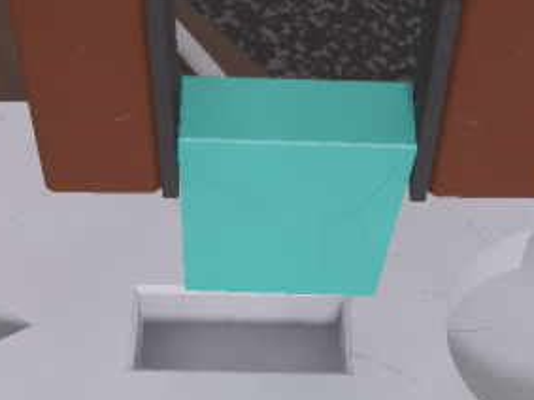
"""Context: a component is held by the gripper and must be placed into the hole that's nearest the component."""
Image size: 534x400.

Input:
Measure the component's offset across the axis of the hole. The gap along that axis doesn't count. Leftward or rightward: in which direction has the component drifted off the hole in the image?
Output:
Rightward
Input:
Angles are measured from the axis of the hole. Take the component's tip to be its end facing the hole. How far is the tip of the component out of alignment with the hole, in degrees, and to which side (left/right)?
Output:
2 degrees, left
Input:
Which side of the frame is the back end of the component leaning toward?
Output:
Right
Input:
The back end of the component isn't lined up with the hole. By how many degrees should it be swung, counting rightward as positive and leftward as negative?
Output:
-2°
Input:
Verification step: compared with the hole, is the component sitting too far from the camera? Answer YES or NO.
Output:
YES
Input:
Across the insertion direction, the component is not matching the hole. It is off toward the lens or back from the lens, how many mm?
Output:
Back from the lens, 1 mm.
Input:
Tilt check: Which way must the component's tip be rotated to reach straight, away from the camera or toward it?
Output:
The tip must be rotated 10° toward the camera.
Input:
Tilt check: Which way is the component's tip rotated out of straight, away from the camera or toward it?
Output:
The tip is rotated 10° away from the camera.
